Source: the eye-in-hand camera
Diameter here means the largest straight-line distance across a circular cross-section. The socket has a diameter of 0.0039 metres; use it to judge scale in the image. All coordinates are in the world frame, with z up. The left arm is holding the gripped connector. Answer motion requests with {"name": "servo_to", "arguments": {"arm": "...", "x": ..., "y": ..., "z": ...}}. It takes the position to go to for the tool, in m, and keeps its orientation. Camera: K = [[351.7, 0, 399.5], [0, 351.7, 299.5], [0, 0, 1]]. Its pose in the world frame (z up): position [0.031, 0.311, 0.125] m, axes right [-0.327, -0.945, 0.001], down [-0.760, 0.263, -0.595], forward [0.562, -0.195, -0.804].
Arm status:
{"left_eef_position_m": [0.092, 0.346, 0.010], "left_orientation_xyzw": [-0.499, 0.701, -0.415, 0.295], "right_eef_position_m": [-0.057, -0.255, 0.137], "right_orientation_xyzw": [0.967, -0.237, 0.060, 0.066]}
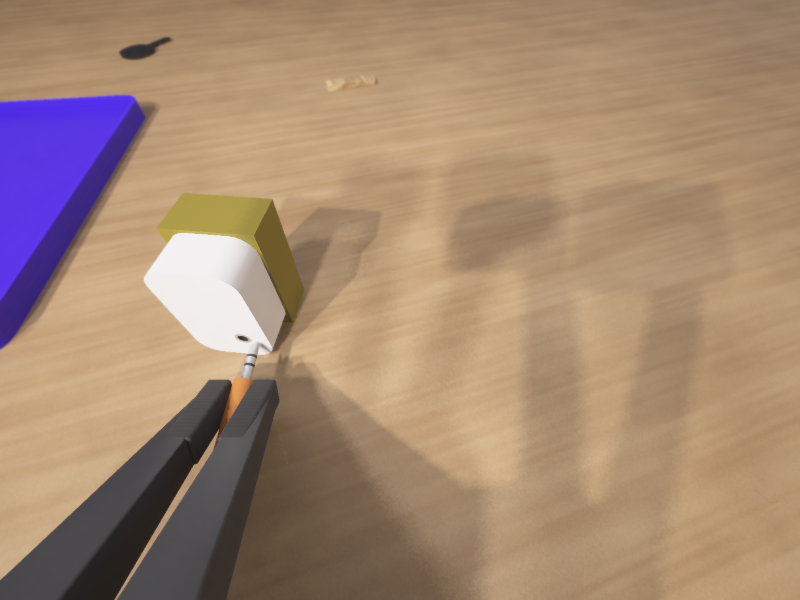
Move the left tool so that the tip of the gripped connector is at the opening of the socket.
{"name": "servo_to", "arguments": {"arm": "left", "x": 0.095, "y": 0.349, "z": 0.011}}
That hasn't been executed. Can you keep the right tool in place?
{"name": "servo_to", "arguments": {"arm": "right", "x": -0.057, "y": -0.255, "z": 0.137}}
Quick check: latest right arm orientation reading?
[0.967, -0.237, 0.060, 0.066]
